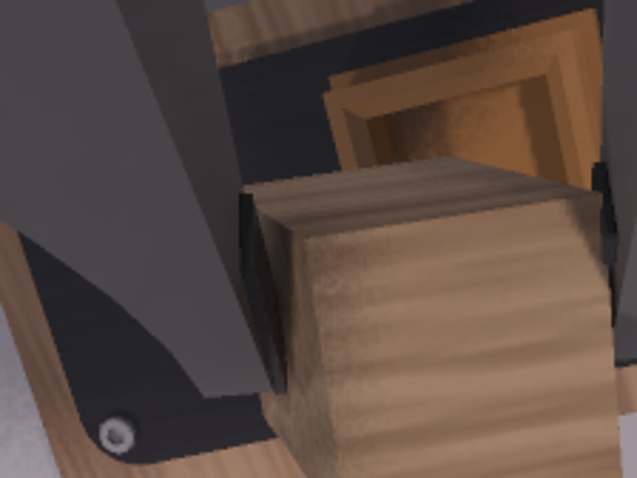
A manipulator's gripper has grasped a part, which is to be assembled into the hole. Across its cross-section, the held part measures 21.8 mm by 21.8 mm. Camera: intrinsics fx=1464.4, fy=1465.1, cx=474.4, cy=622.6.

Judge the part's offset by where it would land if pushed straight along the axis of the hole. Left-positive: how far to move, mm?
-5.4 mm
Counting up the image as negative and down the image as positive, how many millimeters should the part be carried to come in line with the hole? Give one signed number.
-4.6 mm
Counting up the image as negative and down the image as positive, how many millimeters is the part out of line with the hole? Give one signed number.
+4.6 mm
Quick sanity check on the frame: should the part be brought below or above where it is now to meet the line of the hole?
Above
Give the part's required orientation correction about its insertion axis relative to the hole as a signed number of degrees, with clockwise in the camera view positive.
-7°
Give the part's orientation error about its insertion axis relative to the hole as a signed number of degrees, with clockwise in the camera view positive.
7°
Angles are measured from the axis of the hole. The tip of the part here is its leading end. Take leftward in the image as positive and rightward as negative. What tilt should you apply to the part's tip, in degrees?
-25°
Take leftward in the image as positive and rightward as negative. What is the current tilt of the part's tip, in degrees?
25°
